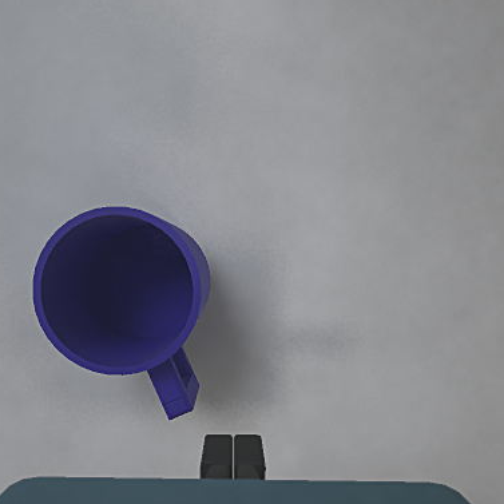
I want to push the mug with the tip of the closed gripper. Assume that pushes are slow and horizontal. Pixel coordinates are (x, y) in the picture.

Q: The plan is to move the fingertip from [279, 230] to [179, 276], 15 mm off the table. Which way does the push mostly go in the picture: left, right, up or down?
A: left

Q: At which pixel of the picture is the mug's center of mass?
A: [142, 296]

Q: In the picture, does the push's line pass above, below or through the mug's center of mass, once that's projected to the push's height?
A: Through it

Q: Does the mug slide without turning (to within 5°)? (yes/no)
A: yes
